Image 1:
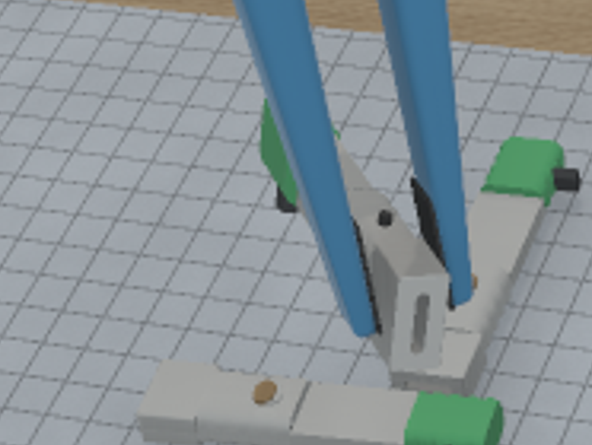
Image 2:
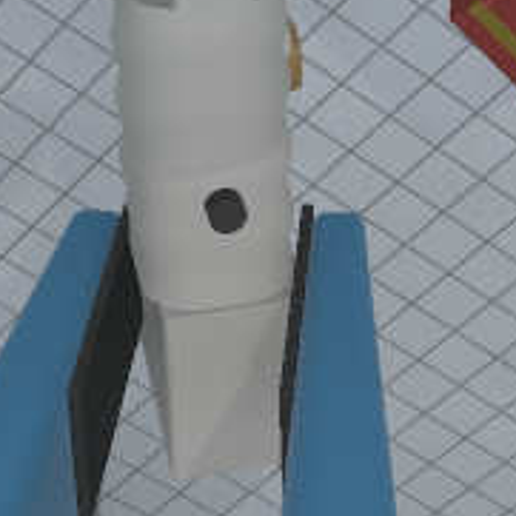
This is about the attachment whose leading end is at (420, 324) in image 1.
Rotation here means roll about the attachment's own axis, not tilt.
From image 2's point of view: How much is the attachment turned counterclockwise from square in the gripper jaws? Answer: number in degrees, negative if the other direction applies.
17

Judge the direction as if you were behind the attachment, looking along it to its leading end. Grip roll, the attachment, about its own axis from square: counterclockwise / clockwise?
counterclockwise
